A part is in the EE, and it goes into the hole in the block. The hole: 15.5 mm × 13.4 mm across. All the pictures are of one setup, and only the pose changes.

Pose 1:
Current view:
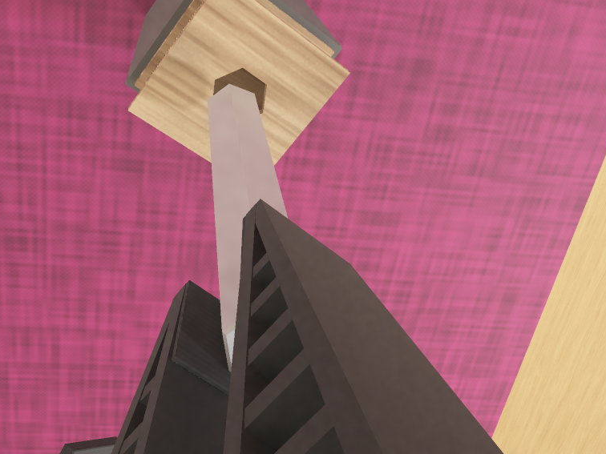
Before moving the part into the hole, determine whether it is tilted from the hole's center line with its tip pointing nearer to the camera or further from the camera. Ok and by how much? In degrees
0°
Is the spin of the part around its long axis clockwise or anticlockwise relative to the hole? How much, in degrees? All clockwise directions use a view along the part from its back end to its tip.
14° anticlockwise
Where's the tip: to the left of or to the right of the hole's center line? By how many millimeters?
2 mm left
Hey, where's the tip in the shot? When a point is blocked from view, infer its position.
(232, 108)
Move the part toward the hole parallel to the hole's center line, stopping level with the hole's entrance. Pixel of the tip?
(231, 99)
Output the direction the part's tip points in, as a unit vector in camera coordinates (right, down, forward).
[-0.12, -0.43, 0.89]
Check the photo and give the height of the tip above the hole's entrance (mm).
7

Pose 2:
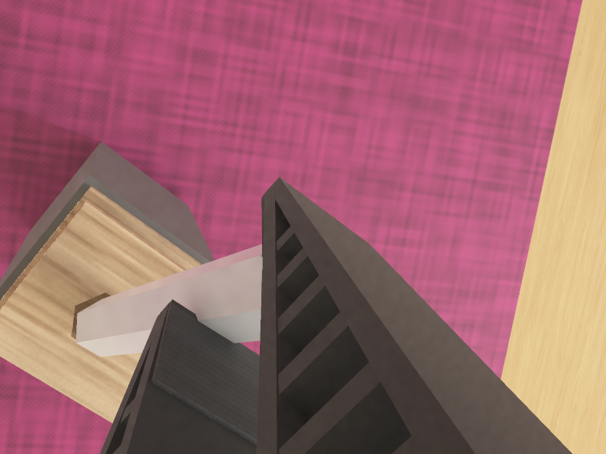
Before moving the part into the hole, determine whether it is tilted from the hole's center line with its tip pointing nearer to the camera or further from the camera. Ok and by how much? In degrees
26° further
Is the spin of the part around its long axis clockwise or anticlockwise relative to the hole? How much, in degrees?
2° anticlockwise
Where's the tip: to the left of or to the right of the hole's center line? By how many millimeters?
0 mm
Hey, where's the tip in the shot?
(100, 327)
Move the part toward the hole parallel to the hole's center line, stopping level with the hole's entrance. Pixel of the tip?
(101, 322)
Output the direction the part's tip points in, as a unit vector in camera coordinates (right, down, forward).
[-0.53, 0.27, 0.80]
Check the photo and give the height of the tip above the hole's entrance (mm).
3

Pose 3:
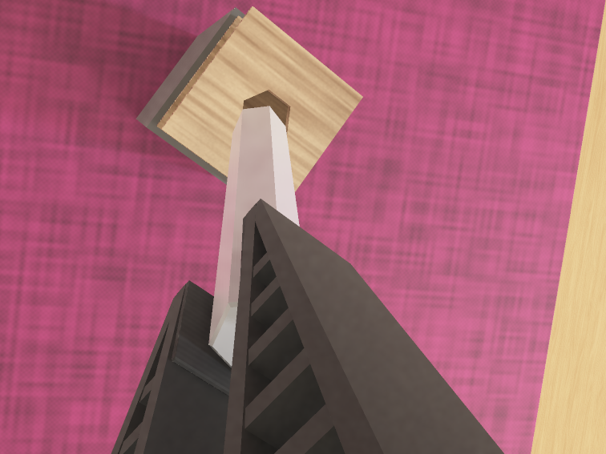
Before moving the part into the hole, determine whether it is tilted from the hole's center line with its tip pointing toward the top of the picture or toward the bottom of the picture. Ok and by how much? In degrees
15° up
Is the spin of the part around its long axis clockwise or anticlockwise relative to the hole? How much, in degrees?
14° clockwise
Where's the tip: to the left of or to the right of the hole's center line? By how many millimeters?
5 mm left
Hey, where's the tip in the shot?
(259, 129)
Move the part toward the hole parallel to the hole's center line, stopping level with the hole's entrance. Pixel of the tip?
(246, 126)
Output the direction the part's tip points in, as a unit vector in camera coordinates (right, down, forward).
[-0.03, -0.36, 0.93]
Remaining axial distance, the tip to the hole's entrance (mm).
Can't tell exactly when looking along the axis: about 7 to 26 mm. A side view would settle it.

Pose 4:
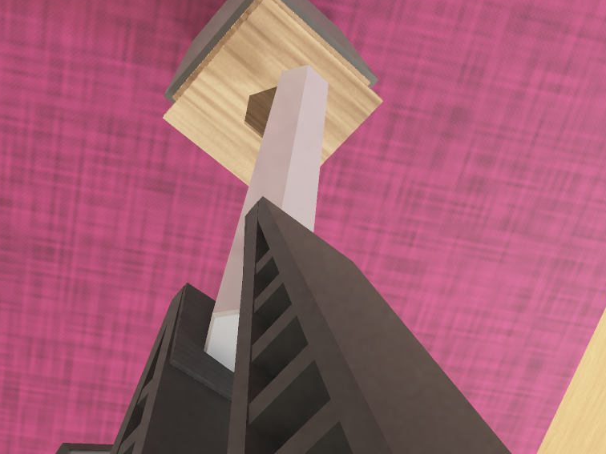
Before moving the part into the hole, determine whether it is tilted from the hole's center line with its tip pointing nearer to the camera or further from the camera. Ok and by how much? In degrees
6° nearer
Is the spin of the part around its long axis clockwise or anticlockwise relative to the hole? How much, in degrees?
2° clockwise
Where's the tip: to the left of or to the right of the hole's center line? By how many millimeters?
9 mm right
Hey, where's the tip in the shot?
(301, 89)
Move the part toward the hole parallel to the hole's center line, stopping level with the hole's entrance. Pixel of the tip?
(299, 80)
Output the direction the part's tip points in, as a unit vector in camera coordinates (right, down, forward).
[0.11, -0.48, 0.87]
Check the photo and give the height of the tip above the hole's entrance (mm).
9

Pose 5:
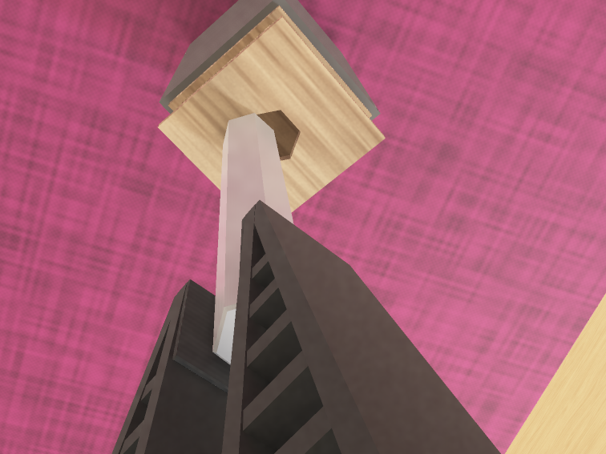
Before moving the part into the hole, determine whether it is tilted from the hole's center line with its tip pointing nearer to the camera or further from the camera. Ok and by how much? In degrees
2° further
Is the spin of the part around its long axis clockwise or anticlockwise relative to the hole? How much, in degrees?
5° anticlockwise
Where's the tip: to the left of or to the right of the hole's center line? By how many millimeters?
6 mm left
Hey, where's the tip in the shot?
(248, 137)
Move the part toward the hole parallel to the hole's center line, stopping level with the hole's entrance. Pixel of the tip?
(248, 136)
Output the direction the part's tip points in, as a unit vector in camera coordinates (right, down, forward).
[-0.07, -0.34, 0.94]
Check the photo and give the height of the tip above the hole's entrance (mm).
0

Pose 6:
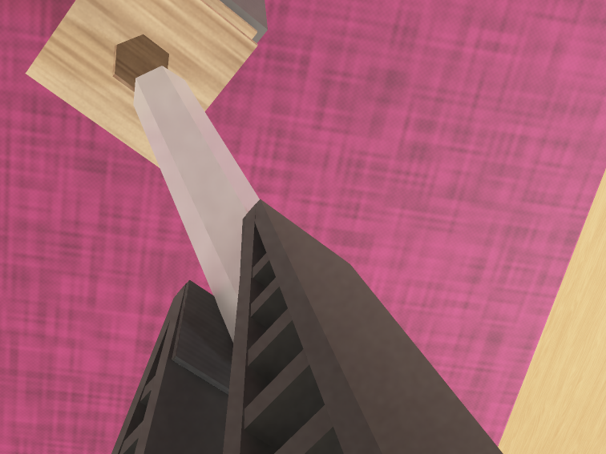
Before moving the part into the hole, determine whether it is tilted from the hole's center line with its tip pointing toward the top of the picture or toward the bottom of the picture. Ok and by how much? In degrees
9° up
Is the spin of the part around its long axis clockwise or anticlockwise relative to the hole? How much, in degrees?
0°
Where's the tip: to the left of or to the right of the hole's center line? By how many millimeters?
5 mm right
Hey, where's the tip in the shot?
(158, 91)
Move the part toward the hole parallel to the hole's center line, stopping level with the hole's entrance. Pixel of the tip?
(164, 82)
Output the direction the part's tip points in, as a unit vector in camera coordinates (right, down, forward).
[-0.35, -0.49, 0.80]
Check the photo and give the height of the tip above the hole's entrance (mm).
9

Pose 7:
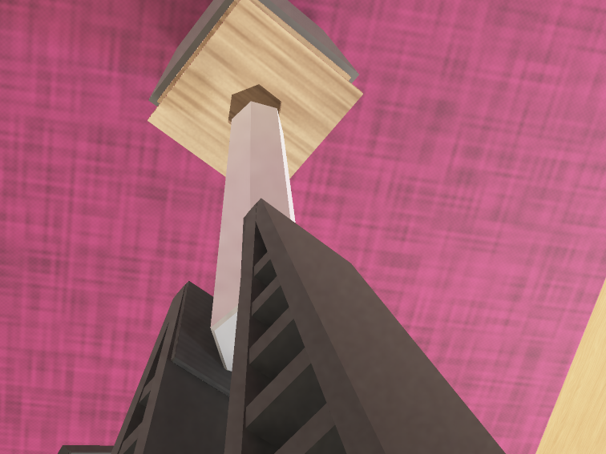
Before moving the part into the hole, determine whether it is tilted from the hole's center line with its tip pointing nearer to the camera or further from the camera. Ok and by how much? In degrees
1° nearer
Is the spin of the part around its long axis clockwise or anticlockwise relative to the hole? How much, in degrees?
23° anticlockwise
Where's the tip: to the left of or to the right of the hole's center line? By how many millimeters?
0 mm
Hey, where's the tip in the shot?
(257, 125)
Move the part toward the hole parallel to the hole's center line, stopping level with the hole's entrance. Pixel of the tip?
(256, 114)
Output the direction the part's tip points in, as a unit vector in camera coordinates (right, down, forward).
[-0.04, -0.37, 0.93]
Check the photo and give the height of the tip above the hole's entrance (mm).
10

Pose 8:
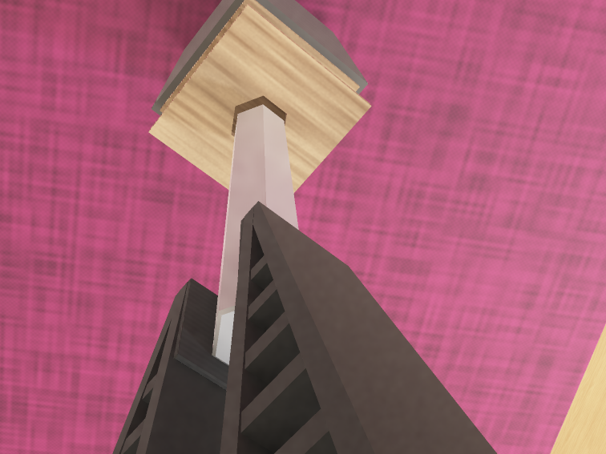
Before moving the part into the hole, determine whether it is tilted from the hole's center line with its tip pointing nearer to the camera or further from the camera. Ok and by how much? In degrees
0°
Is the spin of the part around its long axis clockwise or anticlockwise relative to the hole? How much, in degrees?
0°
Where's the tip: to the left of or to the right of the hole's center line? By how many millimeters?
0 mm
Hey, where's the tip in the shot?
(258, 129)
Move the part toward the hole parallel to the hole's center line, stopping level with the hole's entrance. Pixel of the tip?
(258, 124)
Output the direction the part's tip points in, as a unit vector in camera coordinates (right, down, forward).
[-0.03, -0.36, 0.93]
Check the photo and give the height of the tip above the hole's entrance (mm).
4
